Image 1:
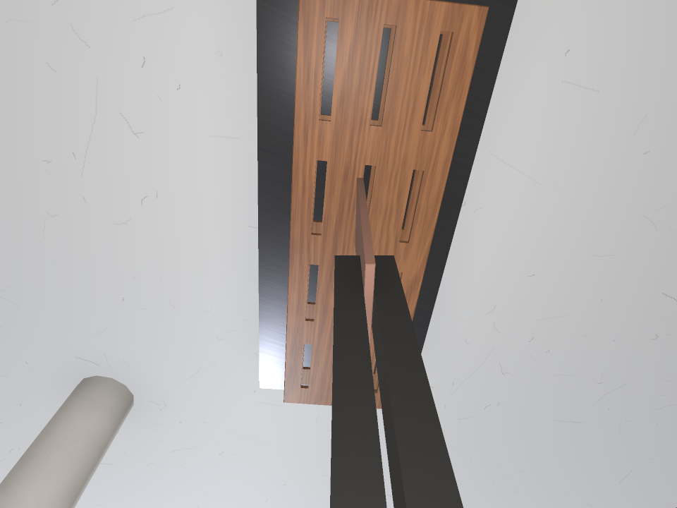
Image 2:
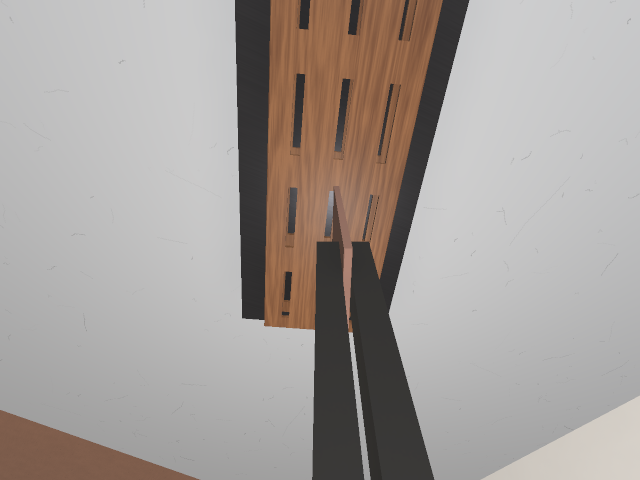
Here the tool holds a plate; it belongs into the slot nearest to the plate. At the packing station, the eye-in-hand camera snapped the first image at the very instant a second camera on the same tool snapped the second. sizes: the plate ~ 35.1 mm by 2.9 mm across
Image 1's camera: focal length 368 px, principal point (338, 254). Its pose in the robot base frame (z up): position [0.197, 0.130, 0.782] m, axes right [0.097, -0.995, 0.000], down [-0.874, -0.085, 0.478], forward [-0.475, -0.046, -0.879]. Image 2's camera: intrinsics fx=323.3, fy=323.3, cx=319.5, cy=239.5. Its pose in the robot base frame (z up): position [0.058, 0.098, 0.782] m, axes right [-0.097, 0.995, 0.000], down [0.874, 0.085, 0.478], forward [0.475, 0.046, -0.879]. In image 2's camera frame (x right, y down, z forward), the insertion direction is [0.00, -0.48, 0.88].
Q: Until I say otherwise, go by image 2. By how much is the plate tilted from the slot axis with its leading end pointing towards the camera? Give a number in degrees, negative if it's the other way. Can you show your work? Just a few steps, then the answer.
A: If it were straight, the plate would be seen about 25° from end-on
It's seen about 22° from end-on
Its rear end leans 25 - 22 = 3° towards the camera, so its leading end points away from the camera
Final answer: -3
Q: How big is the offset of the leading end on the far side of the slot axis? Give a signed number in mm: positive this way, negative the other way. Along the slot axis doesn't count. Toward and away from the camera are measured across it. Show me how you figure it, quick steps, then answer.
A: Image 2: leading end at (335, 216), slot at (330, 222)
Image 1: leading end at (358, 212), slot at (365, 204)
Let g be the gap along the axis, d the offset away from image 2's camera, and s the offset to the right in image 2
s ≈ 3.3 mm
In image 2 it looks -3.1 mm out along the axis: 0.43 g + 0.9 d - 0.02 s = -3.1
In image 1 it looks 3.6 mm out along the axis: 0.36 g - 0.93 d - 0.1 s = 3.6
Solving: g = 1.0 mm, d = -3.8 mm
Final answer: -3.8
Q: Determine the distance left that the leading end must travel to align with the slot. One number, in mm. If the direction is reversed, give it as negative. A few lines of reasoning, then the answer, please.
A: Leading end at (335, 216), slot at (330, 222)
Gap along the axis ≈ 1.0 mm
Pushed straight in, it lands at (335, 215)
Its miss has a component of 5.8 px right
Scale that way ≈ 1.78 px/mm
Offset = 5.8 / 1.78 = 3.3 mm
Final answer: +3.3
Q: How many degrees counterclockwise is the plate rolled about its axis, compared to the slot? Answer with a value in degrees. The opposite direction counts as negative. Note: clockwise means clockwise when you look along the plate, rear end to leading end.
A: +6
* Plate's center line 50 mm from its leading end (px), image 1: (364, 270)
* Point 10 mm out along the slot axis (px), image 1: (366, 211)
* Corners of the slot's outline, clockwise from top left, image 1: (365, 164), (376, 165), (365, 239), (355, 238)
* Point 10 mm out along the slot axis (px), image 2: (330, 230)
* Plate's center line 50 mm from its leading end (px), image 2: (341, 260)
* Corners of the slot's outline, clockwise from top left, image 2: (329, 190), (338, 191), (331, 251), (322, 250)
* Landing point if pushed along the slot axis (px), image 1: (358, 212)
